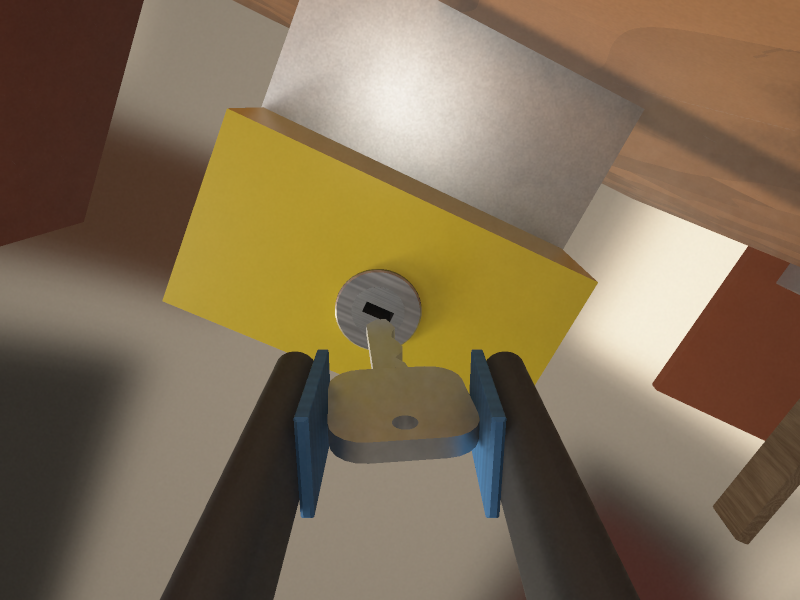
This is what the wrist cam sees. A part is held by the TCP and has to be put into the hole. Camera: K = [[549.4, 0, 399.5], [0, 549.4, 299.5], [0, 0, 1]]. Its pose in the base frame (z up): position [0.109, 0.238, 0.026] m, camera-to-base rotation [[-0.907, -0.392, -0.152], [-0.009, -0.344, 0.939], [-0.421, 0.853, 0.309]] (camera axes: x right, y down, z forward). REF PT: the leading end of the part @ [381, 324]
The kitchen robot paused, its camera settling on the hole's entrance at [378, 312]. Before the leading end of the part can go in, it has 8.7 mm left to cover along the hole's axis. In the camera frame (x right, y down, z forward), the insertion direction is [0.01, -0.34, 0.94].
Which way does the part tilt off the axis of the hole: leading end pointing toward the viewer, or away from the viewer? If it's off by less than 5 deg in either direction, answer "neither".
neither
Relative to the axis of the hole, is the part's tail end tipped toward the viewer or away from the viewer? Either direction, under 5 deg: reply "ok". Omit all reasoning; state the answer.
ok
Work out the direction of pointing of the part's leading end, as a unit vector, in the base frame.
[0.09, 0.99, 0.06]
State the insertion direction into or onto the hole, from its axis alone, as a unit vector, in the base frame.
[-0.02, 1.00, 0.00]
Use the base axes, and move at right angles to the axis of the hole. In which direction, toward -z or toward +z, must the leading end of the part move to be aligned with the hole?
+z
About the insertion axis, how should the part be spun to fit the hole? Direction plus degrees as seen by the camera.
CW 25°
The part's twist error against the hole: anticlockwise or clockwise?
The twist error is anticlockwise.
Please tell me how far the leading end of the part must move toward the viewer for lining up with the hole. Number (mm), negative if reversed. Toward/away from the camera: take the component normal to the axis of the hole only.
-0.5
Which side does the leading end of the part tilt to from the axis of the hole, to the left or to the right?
Left
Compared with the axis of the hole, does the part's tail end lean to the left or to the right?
Right
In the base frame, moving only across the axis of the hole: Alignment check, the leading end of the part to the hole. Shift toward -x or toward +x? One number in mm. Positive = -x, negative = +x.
-0.8
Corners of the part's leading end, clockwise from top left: [376, 319], [385, 319], [385, 329], [376, 329]
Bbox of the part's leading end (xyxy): [376, 319, 385, 329]
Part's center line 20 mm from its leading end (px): [389, 362]
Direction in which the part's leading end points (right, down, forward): [-0.11, -0.33, 0.94]
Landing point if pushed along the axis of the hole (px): [382, 310]
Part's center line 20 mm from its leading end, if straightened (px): [376, 363]
